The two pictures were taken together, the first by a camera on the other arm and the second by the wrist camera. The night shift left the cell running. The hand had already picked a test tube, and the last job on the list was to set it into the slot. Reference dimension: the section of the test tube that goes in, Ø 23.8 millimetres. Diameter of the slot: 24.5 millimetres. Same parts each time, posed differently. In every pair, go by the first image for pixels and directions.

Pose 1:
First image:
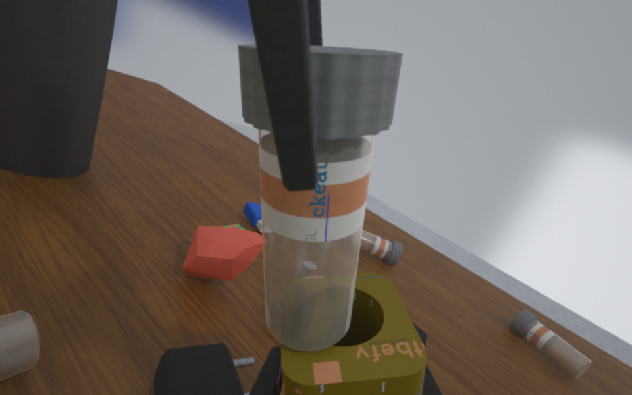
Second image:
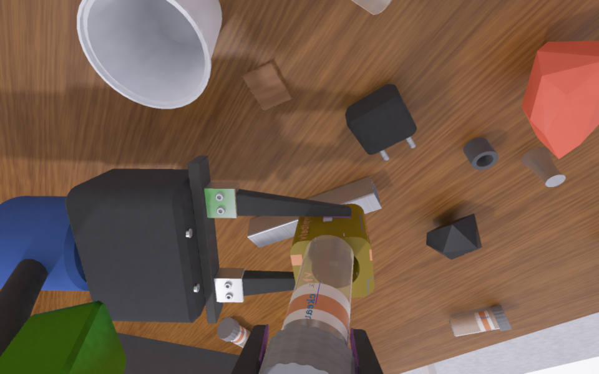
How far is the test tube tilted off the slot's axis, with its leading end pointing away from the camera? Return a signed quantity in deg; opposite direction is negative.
+5

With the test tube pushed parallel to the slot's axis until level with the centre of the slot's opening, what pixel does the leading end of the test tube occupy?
(308, 320)

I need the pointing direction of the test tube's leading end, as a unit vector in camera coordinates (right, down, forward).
[-0.04, 0.89, 0.46]

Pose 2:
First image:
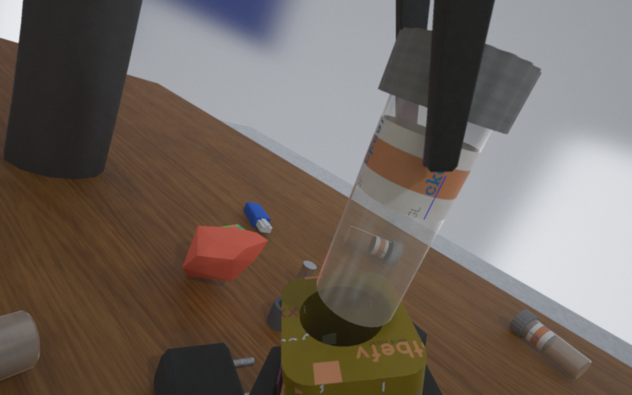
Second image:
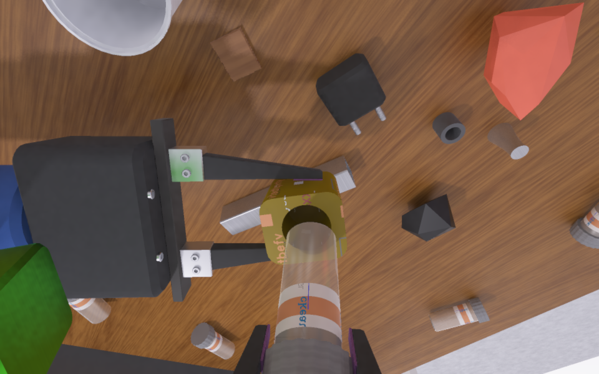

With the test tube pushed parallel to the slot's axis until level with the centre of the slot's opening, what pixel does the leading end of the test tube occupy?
(353, 307)

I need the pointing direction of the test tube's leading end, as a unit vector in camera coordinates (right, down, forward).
[-0.30, 0.88, 0.38]

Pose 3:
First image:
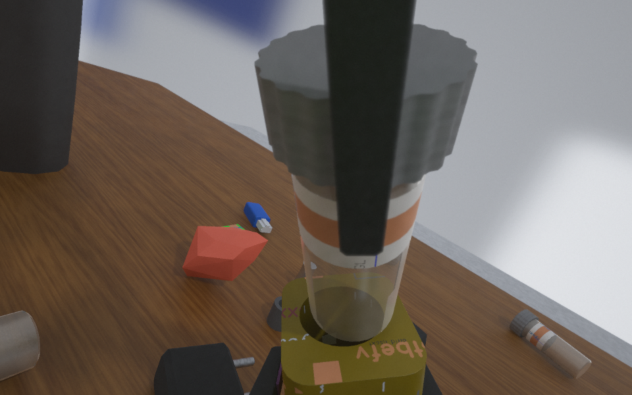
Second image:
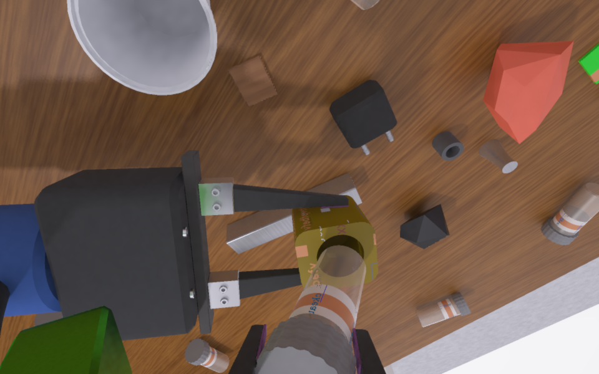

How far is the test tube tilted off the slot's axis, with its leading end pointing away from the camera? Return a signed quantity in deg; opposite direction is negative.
+22

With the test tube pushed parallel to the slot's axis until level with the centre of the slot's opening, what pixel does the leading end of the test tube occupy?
(351, 313)

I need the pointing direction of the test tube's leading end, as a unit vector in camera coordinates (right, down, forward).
[0.05, 0.72, 0.69]

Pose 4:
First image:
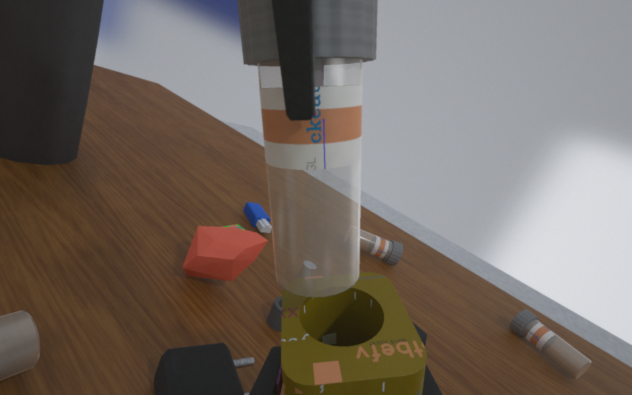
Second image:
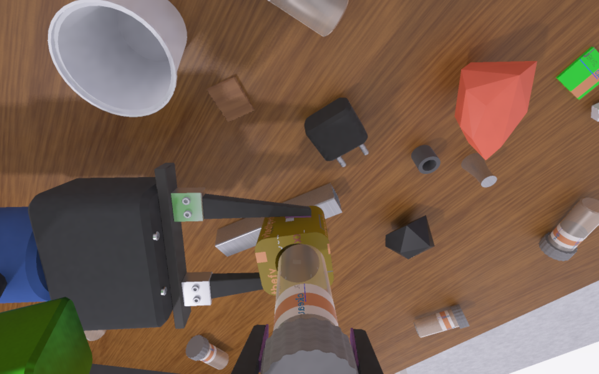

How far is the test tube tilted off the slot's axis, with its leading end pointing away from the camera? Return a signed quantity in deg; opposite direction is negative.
-2

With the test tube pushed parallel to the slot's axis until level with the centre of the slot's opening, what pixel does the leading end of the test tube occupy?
(318, 306)

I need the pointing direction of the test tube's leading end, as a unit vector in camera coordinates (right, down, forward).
[0.03, 0.94, 0.33]
